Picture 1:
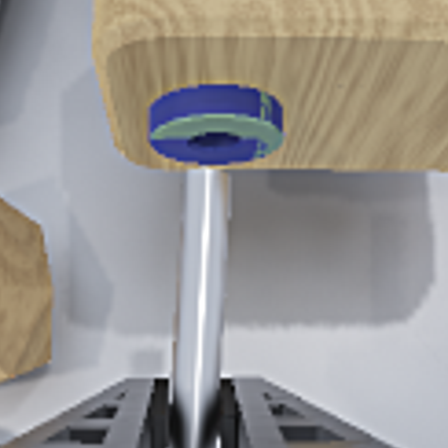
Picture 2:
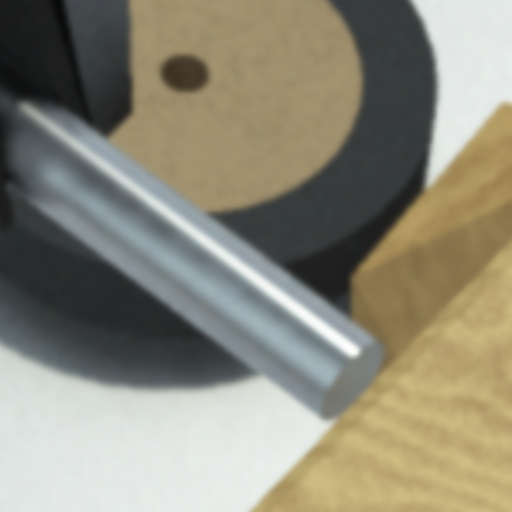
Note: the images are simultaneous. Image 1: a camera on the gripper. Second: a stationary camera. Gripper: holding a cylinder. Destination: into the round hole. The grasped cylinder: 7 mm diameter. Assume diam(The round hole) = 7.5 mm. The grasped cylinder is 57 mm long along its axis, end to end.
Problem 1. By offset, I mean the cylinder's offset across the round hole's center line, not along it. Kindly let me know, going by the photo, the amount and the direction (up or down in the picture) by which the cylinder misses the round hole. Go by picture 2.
Up, 1 mm
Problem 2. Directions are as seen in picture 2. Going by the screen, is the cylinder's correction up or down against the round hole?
The correction is down on the screen.
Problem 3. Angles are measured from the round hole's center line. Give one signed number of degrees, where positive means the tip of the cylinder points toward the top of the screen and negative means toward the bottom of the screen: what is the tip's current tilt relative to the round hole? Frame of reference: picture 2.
-3
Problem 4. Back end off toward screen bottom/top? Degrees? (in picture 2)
Toward screen top, 3°
